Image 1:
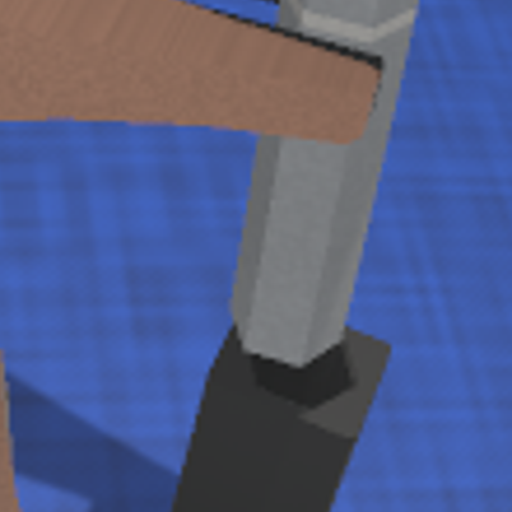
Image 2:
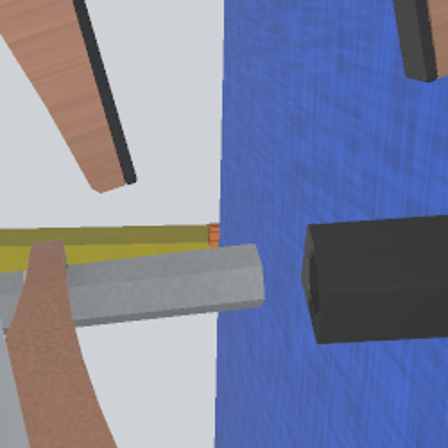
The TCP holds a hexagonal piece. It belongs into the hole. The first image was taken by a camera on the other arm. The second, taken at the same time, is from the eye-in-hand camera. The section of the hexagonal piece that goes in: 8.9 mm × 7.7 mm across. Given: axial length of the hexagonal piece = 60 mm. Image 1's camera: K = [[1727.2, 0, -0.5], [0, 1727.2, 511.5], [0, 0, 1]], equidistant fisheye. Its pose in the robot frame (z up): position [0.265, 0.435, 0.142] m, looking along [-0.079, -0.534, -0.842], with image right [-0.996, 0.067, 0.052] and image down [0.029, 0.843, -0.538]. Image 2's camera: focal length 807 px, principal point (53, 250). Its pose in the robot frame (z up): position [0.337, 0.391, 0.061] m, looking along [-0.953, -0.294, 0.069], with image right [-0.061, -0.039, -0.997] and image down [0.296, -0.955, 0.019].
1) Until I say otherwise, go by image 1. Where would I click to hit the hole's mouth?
(301, 362)
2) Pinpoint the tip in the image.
(285, 324)
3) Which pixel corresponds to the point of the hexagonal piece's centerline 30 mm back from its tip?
(347, 5)
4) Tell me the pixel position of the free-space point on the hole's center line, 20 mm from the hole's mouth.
(358, 184)
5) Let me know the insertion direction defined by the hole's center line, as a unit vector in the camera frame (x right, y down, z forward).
[-0.08, 0.59, 0.80]
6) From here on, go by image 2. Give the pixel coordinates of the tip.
(257, 275)
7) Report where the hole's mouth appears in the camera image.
(312, 284)
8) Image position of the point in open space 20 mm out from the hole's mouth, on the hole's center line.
(167, 293)
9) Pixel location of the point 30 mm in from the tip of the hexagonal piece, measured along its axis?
(38, 300)
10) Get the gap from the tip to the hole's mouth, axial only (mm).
7.9 mm
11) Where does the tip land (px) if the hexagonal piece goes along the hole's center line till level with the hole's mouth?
(317, 271)
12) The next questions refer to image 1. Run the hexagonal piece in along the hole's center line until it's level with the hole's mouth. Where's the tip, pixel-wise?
(264, 390)
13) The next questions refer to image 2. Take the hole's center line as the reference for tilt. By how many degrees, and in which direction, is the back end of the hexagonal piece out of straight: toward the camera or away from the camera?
3°, toward the camera
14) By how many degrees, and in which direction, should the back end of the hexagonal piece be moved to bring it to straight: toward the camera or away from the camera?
3°, away from the camera
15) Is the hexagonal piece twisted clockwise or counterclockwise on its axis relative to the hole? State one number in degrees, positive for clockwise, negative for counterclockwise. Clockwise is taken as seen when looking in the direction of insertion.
-4
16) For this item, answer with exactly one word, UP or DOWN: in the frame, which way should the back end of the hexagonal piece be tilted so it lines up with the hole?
UP
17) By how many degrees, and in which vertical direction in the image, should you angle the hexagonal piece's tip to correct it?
3° down
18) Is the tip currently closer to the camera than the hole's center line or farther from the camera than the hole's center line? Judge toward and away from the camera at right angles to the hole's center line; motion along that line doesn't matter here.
Closer
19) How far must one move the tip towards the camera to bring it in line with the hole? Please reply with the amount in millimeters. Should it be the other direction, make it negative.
-4.5
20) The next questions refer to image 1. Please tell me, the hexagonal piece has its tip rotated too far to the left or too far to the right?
Too far to the right.
